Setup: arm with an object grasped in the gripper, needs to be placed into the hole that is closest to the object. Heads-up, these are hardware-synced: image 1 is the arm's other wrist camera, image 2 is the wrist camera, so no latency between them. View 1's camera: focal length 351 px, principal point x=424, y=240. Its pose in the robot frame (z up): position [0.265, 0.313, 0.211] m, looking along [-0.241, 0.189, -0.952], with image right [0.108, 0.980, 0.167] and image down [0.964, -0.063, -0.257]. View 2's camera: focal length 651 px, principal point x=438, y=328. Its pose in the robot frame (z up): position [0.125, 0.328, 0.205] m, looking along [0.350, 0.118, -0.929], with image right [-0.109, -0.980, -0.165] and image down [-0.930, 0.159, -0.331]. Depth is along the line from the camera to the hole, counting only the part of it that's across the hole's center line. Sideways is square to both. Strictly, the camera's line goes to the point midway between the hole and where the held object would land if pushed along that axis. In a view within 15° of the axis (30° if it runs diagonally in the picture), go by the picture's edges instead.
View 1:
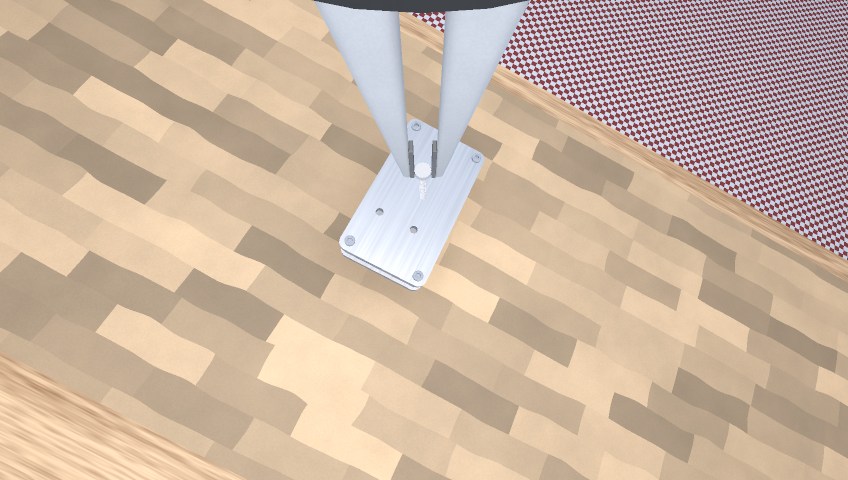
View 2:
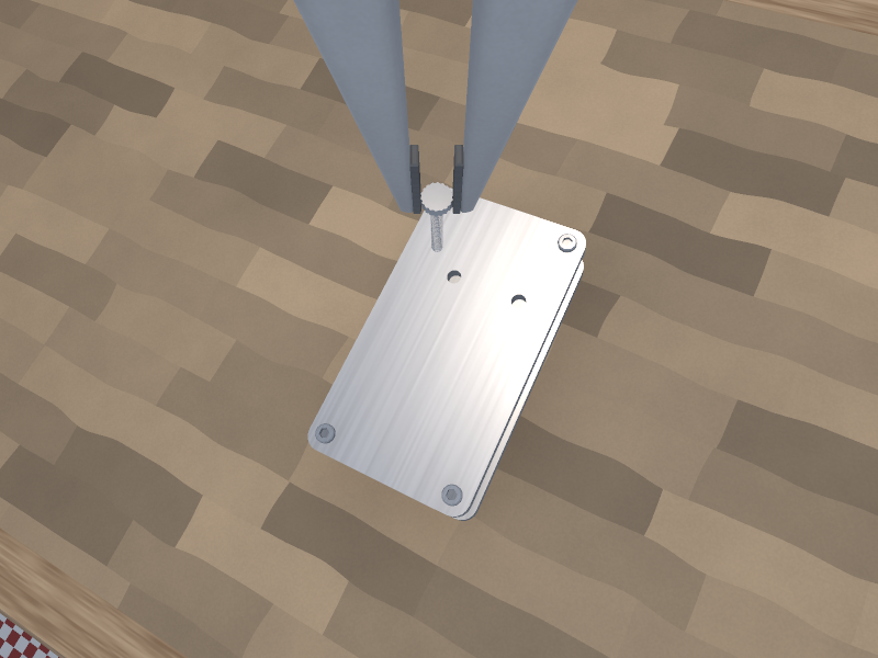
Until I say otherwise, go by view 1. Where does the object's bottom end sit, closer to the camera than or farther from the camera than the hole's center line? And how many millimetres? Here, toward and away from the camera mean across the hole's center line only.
5.8 mm farther
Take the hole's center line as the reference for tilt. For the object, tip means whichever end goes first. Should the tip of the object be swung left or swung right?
It should be swung left.
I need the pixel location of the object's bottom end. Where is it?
x=422, y=197
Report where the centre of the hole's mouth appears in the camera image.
x=413, y=229
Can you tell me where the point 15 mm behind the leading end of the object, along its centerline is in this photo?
x=422, y=183
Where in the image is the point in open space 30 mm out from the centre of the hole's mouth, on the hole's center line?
x=422, y=212
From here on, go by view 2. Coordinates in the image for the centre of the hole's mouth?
x=454, y=276
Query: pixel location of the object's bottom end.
x=437, y=247
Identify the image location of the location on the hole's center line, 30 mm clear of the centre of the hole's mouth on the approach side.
x=438, y=231
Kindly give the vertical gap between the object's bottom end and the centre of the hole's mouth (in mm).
33.5
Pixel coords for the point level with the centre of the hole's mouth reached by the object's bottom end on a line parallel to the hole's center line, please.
x=455, y=295
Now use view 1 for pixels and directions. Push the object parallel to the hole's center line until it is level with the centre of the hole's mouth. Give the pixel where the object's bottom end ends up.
x=413, y=218
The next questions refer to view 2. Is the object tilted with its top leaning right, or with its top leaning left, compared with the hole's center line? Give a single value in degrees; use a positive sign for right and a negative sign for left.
8
